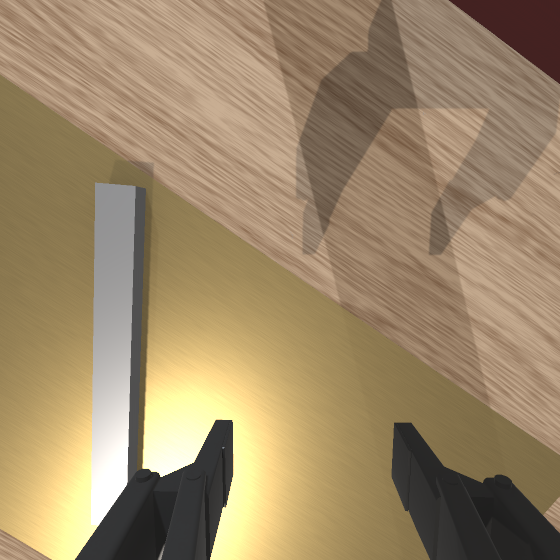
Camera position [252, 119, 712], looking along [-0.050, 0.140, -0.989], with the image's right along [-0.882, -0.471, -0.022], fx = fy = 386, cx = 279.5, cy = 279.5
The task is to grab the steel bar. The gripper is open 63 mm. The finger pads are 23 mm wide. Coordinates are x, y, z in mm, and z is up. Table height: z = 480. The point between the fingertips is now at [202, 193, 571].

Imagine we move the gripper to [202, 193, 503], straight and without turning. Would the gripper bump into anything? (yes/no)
no

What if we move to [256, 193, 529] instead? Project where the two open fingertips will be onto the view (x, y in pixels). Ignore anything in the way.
[148, 350] and [275, 352]

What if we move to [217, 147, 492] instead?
[264, 293] and [374, 294]

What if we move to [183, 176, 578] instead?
[294, 444] and [464, 447]

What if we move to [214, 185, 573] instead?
[213, 419] and [376, 422]

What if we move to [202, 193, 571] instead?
[232, 448] and [393, 450]

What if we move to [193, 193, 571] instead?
[253, 457] and [412, 459]

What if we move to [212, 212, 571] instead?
[190, 473] and [347, 476]

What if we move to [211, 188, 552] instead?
[226, 404] and [369, 406]
